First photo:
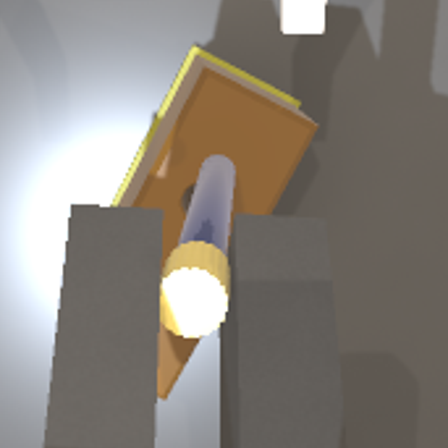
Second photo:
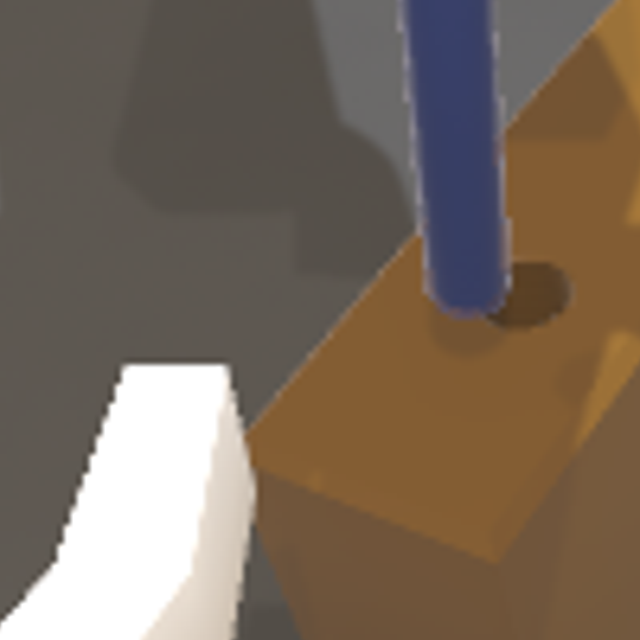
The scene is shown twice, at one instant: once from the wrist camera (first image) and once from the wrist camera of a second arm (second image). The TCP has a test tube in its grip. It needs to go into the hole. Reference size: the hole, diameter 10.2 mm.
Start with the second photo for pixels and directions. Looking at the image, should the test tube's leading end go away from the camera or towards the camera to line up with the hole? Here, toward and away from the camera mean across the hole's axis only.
away

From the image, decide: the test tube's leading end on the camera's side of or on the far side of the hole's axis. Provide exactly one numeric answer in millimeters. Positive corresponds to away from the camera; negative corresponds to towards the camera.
-9.3

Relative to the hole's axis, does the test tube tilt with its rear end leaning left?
no

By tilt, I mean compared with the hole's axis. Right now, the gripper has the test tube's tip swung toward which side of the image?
Left
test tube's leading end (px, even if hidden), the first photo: (218, 171)
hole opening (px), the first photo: (202, 202)
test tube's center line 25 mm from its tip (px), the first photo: (213, 193)
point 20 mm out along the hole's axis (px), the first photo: (206, 222)
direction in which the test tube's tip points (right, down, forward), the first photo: [0.13, -0.24, 0.96]
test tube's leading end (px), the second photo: (468, 291)
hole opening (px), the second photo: (523, 290)
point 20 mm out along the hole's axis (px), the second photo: (493, 147)
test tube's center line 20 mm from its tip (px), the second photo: (457, 137)
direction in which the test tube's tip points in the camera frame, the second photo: [-0.01, 0.71, 0.70]
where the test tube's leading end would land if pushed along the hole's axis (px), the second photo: (486, 363)
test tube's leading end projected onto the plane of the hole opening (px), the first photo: (214, 162)

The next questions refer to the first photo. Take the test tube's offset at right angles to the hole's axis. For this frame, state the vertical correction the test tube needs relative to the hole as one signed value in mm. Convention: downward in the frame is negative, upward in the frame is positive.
-10.4 mm

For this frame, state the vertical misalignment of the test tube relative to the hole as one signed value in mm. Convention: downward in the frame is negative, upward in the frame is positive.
+10.4 mm
